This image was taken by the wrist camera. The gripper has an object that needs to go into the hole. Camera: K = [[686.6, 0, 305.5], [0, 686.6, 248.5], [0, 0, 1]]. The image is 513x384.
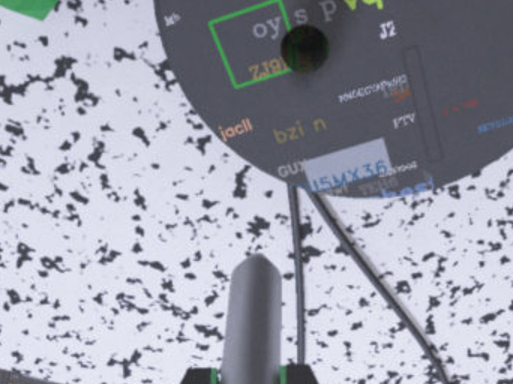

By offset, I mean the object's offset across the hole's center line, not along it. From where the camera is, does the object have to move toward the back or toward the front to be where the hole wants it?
front
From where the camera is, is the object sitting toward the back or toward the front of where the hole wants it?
back
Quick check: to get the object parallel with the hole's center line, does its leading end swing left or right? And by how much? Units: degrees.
0.5° left
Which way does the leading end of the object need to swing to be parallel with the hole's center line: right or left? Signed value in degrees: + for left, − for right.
0.5
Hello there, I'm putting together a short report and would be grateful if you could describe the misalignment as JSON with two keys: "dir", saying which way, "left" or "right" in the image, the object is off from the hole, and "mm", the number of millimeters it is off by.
{"dir": "left", "mm": 11.3}
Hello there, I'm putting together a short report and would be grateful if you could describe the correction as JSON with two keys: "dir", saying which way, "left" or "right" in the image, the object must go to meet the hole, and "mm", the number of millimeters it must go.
{"dir": "right", "mm": 11.3}
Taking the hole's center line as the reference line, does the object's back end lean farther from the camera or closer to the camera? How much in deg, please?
0.4° farther
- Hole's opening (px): [304, 49]
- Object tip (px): [257, 260]
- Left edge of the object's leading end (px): [247, 260]
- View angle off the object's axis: 37.3°
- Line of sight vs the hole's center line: 19.8°
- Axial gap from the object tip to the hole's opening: 32.2 mm
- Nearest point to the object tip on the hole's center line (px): [309, 106]
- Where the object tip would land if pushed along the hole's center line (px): [260, 189]
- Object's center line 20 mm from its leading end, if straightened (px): [254, 318]
